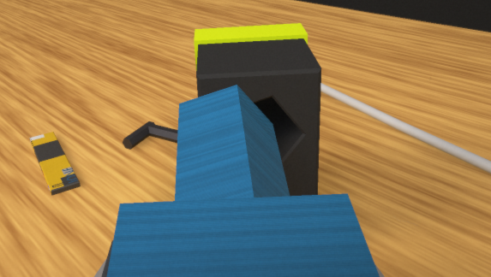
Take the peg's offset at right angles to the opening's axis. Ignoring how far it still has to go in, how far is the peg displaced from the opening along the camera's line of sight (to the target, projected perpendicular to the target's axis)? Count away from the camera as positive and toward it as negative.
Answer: -19.2 mm
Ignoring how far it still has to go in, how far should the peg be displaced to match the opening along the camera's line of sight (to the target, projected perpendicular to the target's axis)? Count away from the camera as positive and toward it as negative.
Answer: +19.2 mm
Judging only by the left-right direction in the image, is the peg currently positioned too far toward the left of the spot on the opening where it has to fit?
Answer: Yes
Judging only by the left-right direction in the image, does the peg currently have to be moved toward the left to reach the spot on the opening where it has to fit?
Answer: No
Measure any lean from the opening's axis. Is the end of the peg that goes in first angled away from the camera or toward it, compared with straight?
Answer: toward
